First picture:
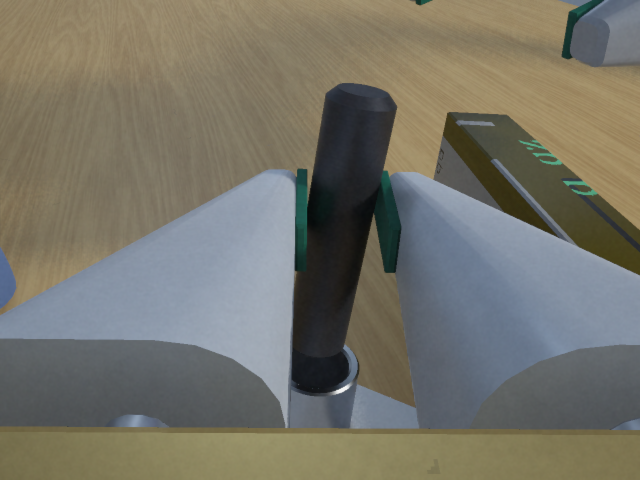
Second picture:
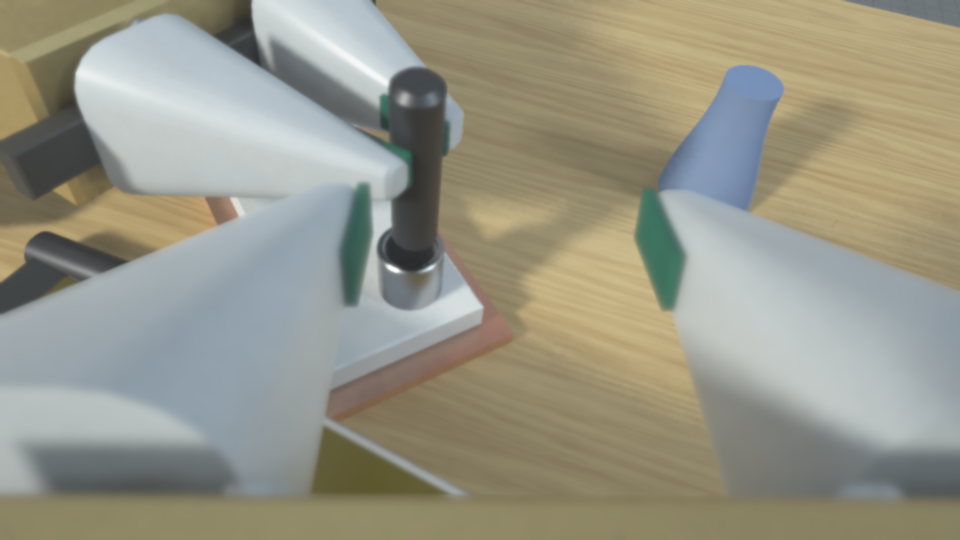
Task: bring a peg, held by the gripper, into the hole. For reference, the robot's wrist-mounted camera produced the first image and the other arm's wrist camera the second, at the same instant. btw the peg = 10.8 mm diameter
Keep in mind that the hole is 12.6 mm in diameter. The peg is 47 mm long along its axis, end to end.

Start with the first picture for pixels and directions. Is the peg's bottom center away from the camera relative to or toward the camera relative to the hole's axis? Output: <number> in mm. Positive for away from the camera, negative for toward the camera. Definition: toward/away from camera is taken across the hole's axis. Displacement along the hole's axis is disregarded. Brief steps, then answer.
The first picture: bottom at (314, 344), hole at (316, 362)
The second picture: bottom at (414, 235), hole at (410, 246)
Let g be the gap along the axis, d the offset away from the first picture's camera, and s the offset to the right in the first picture
s ≈ -0.7 mm
In the first picture it looks 3.1 mm out along the axis: 0.73 g + 0.68 d = 3.1
In the second picture it looks 2.5 mm out along the axis: 0.65 g - 0.5 d - 0.57 s = 2.5
Solving: g = 3.7 mm, d = 0.6 mm
Answer: 0.6

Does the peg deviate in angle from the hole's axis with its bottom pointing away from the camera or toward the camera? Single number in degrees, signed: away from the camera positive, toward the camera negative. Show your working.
Bottom at (314, 344)
30 mm back along its center line: (342, 197)
If it were straight, that would be at (330, 200)
The difference has a component of 5.4 px away from the camera
At about 2.84 px/mm, that's 5.4 / 2.84 = 1.9 mm
Its top leans asin(1.9 / 30) = 4° that way, so its bottom points toward the camera
Answer: -4

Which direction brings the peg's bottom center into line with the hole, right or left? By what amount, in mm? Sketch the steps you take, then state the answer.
Bottom at (314, 344), hole at (316, 362)
Gap along the axis ≈ 3.7 mm
Pushed straight in, it lands at (312, 359)
Its miss has a component of 3.7 px left
Scale that way ≈ 5.32 px/mm
Offset = 3.7 / 5.32 = 0.7 mm
Answer: 0.7 mm right

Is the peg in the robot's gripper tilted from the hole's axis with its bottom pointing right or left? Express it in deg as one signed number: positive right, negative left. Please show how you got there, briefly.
Bottom at (314, 344)
30 mm back along its center line: (342, 197)
If it were straight, that would be at (330, 200)
The difference has a component of 12.1 px right
At about 6.28 px/mm, that's 12.1 / 6.28 = 1.9 mm
Its top leans asin(1.9 / 30) = 4° that way, so its bottom points left
Answer: -4
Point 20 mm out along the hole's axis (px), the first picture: (326, 274)
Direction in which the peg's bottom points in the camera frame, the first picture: [-0.16, 0.87, 0.46]
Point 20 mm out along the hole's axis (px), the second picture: (411, 187)
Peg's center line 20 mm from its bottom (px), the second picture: (415, 180)
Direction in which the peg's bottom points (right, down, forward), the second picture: [-0.09, 0.55, 0.83]
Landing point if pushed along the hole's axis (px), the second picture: (414, 246)
